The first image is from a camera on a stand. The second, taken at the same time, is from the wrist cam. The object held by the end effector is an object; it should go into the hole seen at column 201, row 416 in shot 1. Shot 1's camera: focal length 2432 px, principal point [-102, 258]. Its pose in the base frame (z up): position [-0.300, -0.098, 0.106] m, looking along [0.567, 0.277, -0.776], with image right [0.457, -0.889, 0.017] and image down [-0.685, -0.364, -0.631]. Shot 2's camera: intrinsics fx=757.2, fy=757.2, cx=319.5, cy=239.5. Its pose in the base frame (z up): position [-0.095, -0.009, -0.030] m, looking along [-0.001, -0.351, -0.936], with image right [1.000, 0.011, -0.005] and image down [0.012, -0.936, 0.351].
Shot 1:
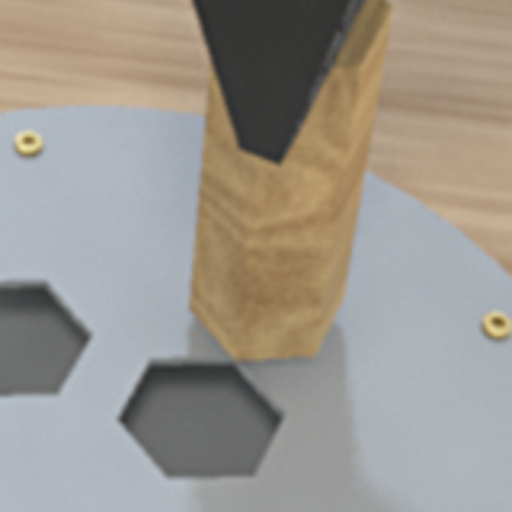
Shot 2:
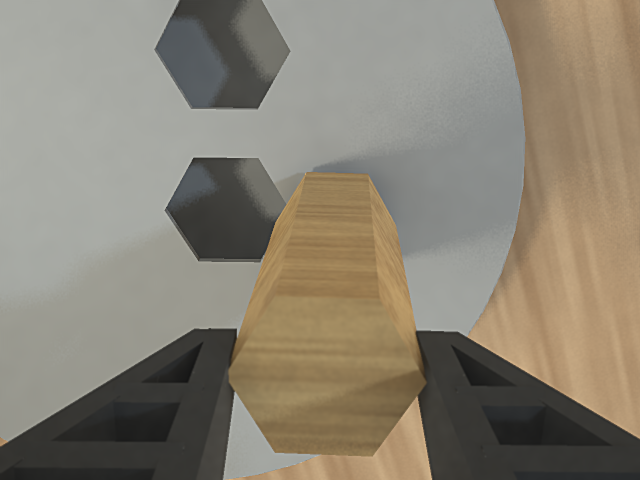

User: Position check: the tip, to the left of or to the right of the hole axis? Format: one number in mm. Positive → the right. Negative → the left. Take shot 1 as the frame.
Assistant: 5

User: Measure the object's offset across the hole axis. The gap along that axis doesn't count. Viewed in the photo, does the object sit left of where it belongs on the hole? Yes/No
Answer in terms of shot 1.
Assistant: No

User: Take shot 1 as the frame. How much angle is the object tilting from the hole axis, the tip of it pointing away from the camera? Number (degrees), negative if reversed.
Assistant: 1

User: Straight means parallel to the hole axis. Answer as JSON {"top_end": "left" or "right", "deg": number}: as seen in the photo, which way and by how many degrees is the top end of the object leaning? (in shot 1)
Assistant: {"top_end": "left", "deg": 3}

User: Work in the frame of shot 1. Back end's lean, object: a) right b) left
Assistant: b

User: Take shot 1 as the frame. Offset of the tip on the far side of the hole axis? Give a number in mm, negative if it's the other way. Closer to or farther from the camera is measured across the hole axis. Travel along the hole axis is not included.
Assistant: 19

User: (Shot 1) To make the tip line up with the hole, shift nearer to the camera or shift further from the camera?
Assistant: Nearer

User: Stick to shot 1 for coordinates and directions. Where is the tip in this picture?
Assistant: [266, 304]

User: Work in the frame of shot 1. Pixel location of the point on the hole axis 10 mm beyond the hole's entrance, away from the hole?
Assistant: [210, 371]

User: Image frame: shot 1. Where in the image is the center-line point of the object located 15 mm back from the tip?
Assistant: [275, 235]

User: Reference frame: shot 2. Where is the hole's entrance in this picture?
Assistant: [227, 211]

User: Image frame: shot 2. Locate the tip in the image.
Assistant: [335, 223]

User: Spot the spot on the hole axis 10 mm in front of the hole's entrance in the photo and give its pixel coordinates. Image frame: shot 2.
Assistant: [220, 229]

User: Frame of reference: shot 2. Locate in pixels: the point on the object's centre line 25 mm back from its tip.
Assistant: [332, 272]

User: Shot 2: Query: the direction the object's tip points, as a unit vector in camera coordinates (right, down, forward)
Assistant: [0.04, -0.31, 0.95]

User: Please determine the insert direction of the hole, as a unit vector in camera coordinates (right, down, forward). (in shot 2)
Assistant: [0.01, -0.35, 0.94]

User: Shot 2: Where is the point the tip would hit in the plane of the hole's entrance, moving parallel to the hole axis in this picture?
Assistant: [335, 218]

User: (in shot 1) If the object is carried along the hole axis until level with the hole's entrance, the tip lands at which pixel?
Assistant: [263, 317]

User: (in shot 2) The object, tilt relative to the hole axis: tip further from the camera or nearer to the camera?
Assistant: Further

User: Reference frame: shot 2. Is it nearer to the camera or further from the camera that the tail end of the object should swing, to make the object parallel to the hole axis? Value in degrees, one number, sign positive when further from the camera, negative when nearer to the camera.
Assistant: 2
